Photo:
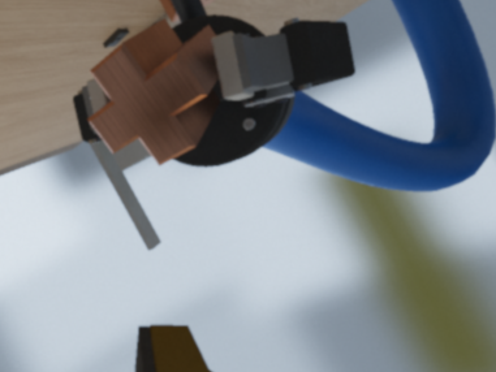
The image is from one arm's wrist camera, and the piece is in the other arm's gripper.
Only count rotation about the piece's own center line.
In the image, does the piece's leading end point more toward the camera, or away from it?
Toward
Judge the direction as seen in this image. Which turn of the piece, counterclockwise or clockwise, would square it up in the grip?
Clockwise
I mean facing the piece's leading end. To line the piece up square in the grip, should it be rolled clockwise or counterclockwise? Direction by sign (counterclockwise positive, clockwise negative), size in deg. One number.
-18
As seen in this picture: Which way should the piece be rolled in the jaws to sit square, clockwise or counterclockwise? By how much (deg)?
Clockwise, 18 degrees
